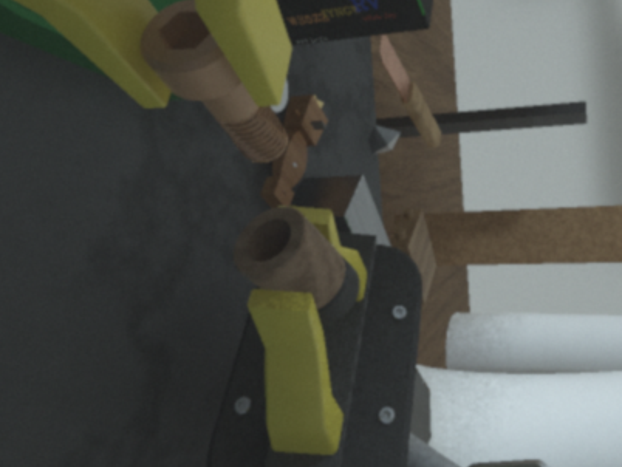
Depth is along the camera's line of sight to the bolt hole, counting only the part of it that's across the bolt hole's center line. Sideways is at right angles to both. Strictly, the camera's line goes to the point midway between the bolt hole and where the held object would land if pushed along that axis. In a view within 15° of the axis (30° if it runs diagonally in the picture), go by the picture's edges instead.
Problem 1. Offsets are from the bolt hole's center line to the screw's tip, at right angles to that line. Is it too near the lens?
No

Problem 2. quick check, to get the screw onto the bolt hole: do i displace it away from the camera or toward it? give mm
toward the camera, 6 mm

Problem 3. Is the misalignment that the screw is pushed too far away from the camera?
Yes

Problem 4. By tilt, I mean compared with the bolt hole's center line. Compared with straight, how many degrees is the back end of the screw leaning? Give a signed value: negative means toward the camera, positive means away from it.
-17°

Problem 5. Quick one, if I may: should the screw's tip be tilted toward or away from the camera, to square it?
Toward

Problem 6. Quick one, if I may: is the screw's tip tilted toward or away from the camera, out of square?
Away

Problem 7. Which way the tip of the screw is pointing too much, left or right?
It points too much to the left.

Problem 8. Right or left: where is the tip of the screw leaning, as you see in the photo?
left

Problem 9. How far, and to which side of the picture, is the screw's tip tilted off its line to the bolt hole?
3° to the left

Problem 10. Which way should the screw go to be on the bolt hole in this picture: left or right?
left
